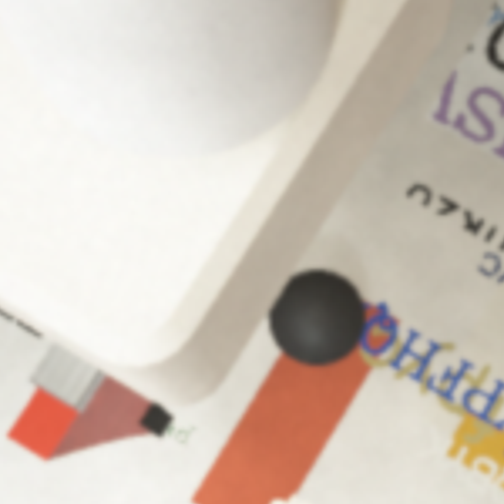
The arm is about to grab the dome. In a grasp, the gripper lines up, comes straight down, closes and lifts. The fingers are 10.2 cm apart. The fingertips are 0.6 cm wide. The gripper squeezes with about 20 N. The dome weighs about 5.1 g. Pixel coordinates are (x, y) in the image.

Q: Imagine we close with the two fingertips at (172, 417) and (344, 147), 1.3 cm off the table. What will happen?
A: The fingers miss it, and close on air.
